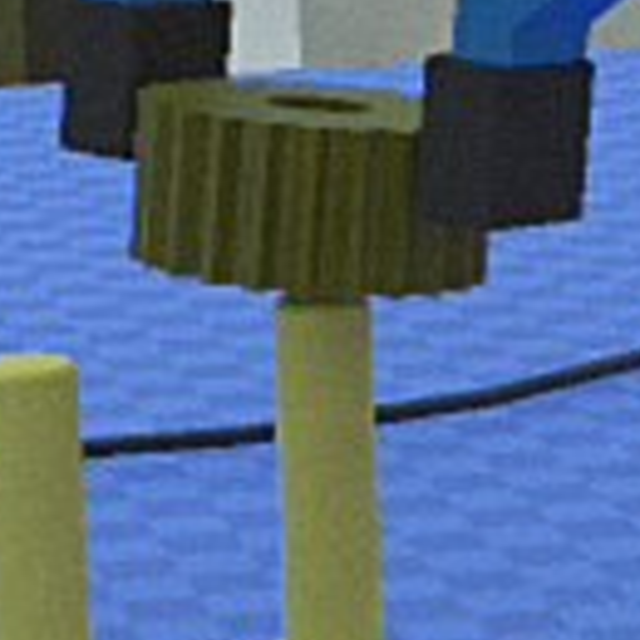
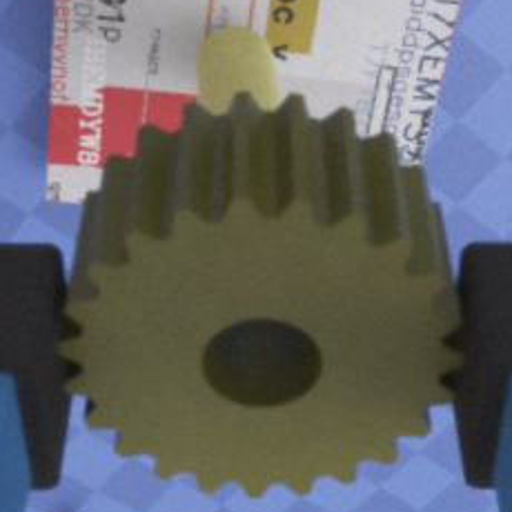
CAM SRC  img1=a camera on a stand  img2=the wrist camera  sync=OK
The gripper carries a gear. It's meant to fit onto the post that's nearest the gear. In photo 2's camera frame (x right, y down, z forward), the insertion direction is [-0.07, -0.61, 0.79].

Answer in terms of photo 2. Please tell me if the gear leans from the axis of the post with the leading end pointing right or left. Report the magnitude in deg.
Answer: Right, 4°
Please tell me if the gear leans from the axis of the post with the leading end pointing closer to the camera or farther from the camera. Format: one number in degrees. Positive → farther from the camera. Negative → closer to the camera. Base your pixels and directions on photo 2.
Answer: -5
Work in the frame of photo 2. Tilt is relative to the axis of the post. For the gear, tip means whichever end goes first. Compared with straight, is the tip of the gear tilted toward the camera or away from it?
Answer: The tip is tilted 5° toward the camera.
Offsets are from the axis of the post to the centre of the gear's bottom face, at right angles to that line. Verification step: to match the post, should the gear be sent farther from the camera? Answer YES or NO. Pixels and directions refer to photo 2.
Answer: YES
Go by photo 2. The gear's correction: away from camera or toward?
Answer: Away from the camera.
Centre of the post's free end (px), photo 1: (321, 297)
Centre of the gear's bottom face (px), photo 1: (307, 266)
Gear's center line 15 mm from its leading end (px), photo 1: (318, 114)
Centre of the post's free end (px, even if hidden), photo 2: (257, 248)
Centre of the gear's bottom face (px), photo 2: (261, 251)
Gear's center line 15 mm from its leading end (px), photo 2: (261, 356)
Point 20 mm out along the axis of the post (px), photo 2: (272, 372)
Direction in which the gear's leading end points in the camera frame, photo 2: [0.00, -0.67, 0.74]
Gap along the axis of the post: 3.4 mm
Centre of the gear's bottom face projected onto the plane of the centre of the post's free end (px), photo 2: (259, 232)
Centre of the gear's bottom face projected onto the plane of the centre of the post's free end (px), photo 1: (308, 300)
